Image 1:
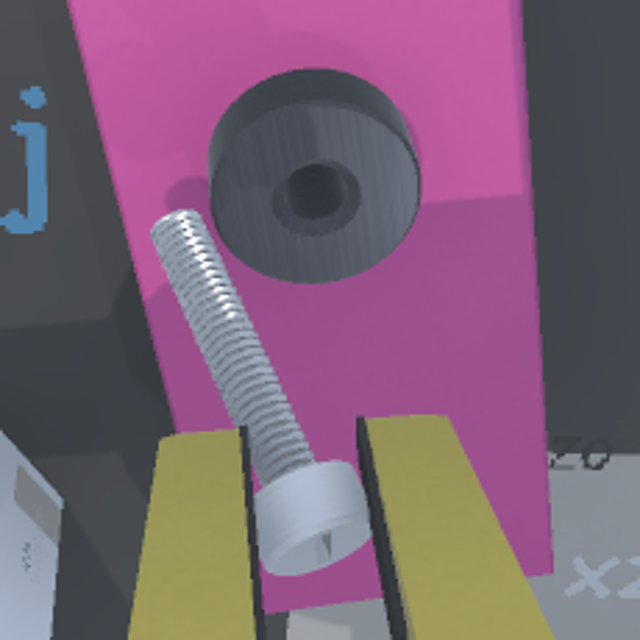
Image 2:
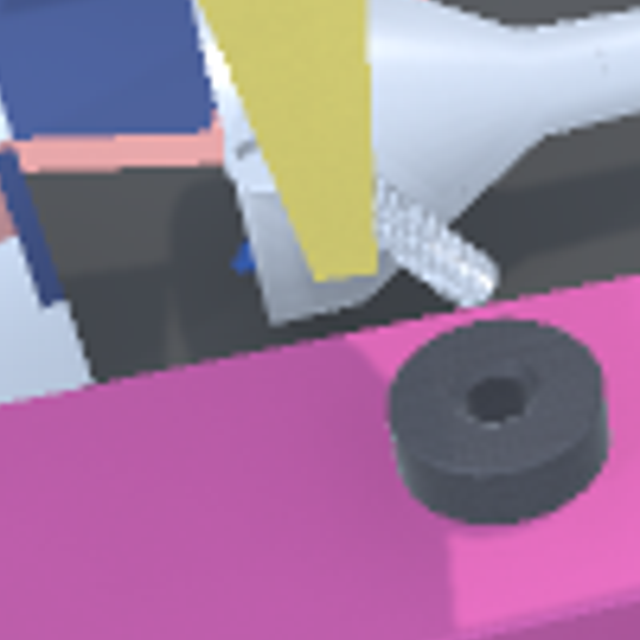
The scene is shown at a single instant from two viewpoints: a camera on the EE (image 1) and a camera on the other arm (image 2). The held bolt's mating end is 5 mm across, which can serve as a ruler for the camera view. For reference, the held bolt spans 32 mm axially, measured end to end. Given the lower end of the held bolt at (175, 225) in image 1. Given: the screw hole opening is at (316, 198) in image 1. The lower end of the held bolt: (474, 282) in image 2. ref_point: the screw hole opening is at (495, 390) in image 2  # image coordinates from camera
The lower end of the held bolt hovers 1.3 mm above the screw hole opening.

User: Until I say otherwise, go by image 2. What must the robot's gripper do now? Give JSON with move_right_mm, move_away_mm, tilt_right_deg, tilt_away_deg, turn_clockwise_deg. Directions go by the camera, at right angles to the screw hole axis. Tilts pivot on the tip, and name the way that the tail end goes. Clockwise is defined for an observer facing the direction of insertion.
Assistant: {"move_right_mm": 0.4, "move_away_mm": -12.6, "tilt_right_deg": 25, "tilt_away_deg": 19, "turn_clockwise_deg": 0}
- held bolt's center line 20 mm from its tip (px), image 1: (262, 416)
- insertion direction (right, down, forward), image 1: [0.00, -0.55, 0.84]
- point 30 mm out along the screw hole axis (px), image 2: (454, 122)
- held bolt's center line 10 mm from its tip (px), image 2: (417, 241)
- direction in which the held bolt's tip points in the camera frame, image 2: [0.34, 0.37, 0.86]
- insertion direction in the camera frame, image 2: [-0.01, 0.73, 0.68]
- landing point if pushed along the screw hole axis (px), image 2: (475, 293)
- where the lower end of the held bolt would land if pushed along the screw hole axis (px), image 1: (175, 218)

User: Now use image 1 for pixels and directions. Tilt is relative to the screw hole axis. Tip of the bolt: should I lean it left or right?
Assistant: Right.

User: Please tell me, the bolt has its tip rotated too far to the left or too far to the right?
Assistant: Too far to the left.
